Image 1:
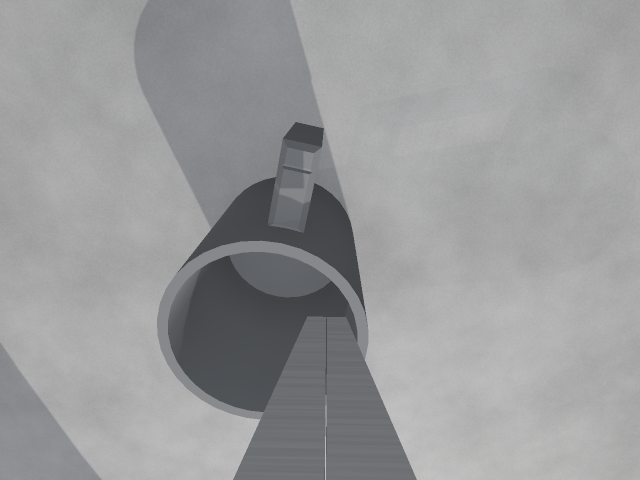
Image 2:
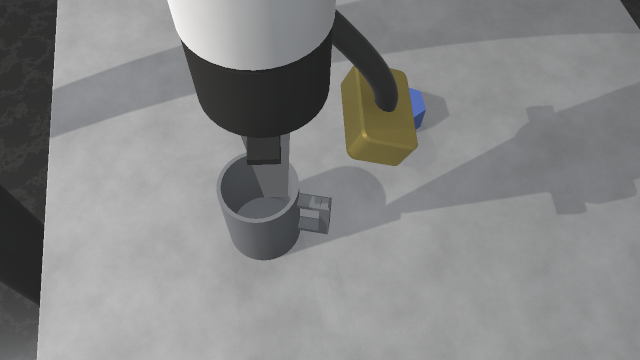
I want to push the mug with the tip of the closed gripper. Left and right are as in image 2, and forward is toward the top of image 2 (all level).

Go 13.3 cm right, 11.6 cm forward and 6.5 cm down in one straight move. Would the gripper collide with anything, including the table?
No
